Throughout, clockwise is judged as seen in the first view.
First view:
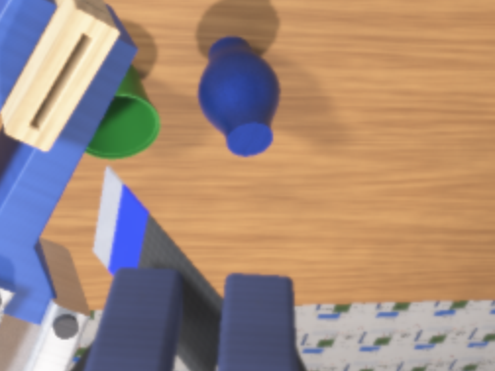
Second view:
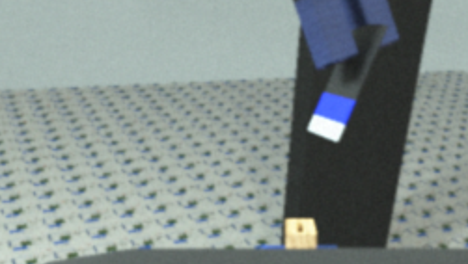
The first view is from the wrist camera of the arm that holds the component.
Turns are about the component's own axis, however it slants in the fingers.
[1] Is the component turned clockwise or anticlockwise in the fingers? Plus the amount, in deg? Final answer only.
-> 13 degrees clockwise

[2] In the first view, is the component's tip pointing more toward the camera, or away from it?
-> away
